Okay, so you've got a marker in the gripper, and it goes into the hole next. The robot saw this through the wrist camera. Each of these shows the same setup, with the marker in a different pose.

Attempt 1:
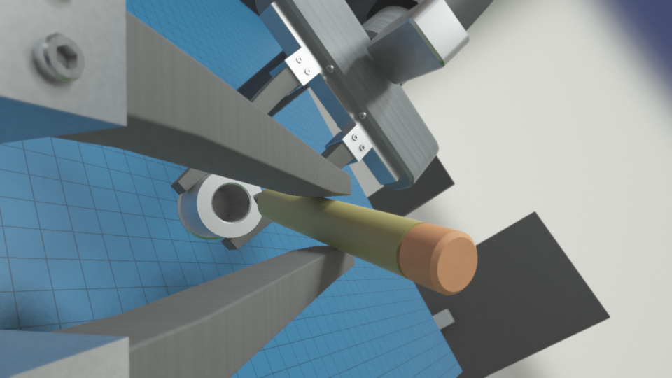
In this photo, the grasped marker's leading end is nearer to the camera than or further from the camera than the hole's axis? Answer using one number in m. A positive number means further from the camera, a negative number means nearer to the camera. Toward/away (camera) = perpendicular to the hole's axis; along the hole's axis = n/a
-0.0003
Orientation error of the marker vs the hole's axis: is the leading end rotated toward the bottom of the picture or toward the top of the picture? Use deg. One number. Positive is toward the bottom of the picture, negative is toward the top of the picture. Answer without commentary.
-11
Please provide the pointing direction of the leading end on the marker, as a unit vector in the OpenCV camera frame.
[-0.52, -0.11, 0.85]

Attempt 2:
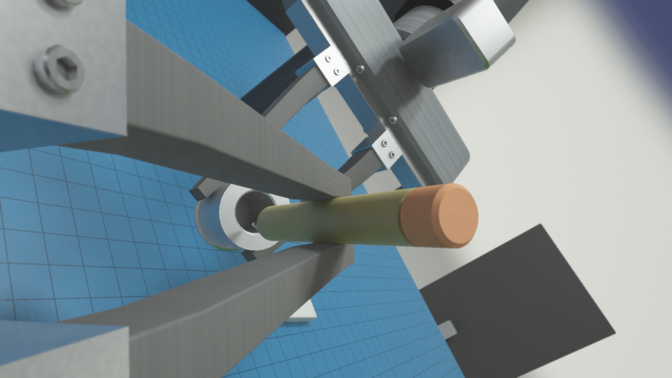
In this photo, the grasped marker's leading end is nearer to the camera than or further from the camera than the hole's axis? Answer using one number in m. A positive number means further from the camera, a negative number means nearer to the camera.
-0.0036
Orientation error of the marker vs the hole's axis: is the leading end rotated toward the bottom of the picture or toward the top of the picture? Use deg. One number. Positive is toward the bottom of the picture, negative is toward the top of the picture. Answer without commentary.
0
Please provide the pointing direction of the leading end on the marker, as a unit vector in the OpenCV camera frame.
[-0.52, 0.08, 0.85]

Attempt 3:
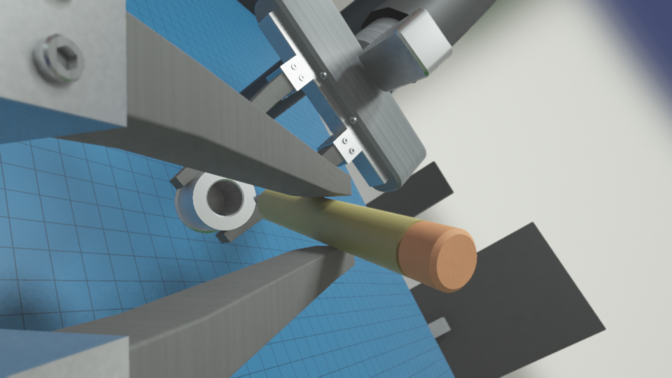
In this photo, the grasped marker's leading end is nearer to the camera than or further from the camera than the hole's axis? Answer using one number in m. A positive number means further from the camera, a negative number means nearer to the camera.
-0.0029
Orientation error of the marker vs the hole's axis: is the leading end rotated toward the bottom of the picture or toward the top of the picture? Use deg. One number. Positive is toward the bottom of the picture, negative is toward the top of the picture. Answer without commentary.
-10
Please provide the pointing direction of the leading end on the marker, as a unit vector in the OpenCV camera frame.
[-0.51, -0.09, 0.85]

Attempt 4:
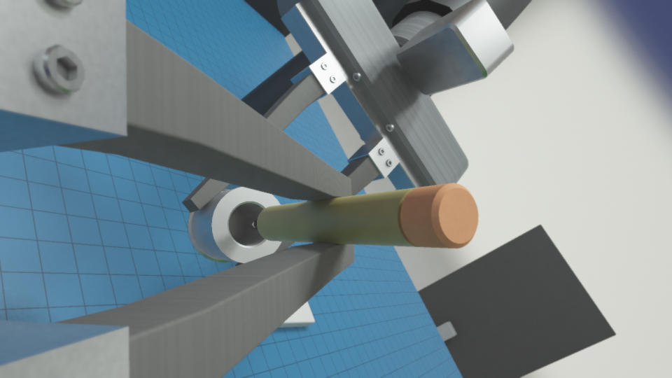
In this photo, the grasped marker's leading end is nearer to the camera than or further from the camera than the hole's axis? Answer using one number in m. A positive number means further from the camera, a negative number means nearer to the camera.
0.0000
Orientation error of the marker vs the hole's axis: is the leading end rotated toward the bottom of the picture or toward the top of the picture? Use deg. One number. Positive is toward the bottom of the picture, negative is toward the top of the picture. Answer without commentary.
0
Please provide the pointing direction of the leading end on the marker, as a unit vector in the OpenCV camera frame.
[-0.52, 0.08, 0.85]
